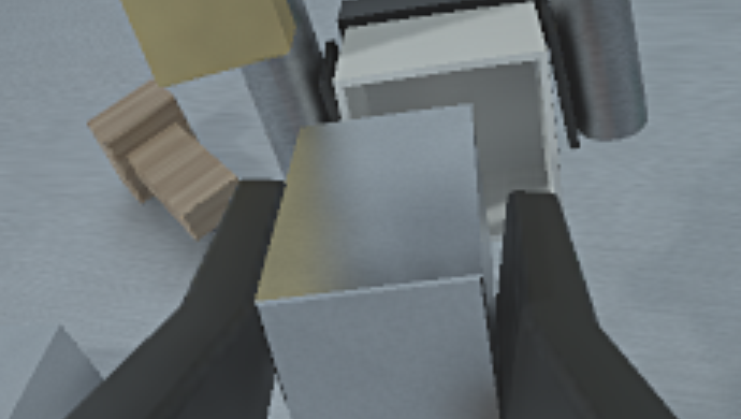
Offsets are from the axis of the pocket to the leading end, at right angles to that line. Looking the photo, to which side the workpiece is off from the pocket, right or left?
Left
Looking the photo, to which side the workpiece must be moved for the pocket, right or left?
Right
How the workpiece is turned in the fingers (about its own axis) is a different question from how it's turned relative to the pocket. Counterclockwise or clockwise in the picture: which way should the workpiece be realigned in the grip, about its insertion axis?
clockwise
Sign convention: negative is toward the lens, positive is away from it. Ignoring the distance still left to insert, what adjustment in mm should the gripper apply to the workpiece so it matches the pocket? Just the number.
-1.5
